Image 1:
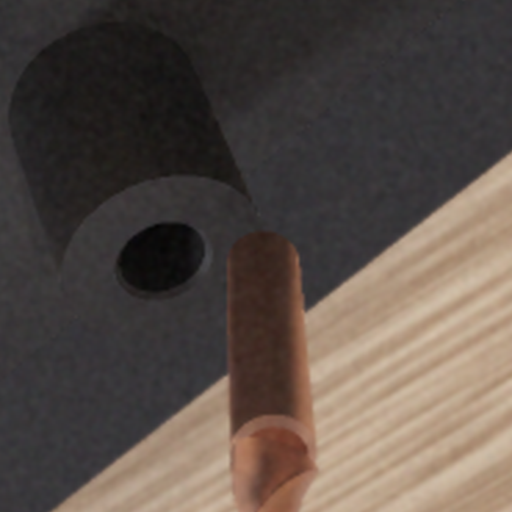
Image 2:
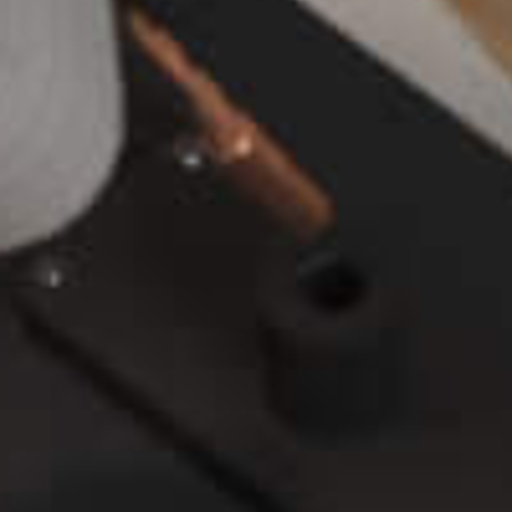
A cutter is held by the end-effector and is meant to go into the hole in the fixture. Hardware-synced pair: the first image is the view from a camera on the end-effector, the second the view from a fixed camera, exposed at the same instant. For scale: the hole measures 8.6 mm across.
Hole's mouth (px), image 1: (164, 261)
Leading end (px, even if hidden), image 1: (262, 262)
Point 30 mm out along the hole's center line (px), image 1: (250, 485)
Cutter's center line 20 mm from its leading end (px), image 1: (268, 357)
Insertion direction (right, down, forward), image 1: [-0.28, -0.77, 0.57]
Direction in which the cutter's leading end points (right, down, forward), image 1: [-0.01, -0.58, 0.81]
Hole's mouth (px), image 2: (332, 283)
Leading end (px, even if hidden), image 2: (305, 215)
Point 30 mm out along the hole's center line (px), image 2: (328, 154)
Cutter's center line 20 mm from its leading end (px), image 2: (263, 172)
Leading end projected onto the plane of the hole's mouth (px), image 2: (306, 236)
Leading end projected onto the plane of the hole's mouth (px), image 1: (247, 227)

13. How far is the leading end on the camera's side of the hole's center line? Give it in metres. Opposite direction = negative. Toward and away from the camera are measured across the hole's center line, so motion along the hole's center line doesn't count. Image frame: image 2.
-0.0081

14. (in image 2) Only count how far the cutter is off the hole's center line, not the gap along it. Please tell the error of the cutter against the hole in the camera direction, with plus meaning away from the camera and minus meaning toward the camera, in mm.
+8.1 mm

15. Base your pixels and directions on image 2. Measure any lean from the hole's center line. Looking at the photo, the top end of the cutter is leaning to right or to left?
left

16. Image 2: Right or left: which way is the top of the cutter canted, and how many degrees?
Left, 16 degrees

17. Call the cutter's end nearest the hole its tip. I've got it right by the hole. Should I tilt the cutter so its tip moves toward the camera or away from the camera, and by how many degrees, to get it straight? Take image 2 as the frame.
Tip toward the camera, 18°
